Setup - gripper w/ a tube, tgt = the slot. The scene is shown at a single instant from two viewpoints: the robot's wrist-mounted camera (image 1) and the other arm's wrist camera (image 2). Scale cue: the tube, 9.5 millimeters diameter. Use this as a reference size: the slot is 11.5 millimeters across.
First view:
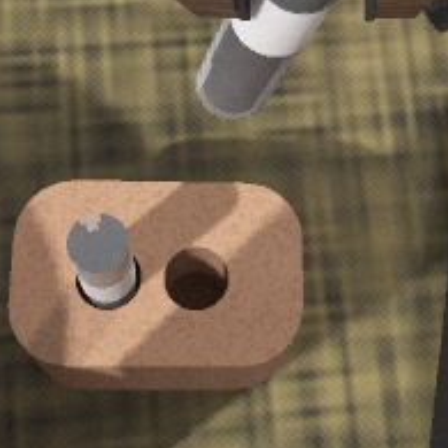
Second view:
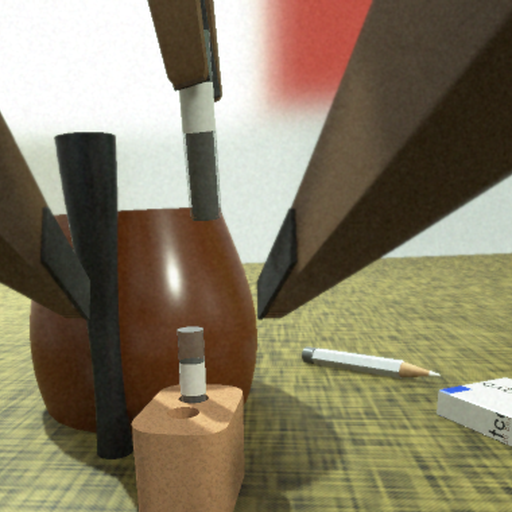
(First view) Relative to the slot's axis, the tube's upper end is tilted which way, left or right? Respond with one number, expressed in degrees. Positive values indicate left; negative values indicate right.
-10
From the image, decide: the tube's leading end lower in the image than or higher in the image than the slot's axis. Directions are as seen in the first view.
higher
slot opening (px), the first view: [196, 278]
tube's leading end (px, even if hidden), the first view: [230, 88]
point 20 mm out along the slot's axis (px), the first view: [197, 253]
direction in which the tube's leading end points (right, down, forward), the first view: [-0.28, 0.31, 0.91]
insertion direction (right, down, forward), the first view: [-0.12, 0.32, 0.94]
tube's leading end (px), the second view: [206, 218]
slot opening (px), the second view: [183, 412]
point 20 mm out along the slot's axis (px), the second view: [180, 357]
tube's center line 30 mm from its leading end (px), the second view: [197, 108]
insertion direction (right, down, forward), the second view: [0.05, 0.96, 0.27]
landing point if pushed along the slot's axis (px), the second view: [214, 418]
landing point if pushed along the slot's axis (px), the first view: [219, 214]
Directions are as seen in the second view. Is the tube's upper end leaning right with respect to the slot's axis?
no
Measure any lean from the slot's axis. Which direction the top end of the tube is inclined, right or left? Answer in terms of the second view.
It is inclined to the left.
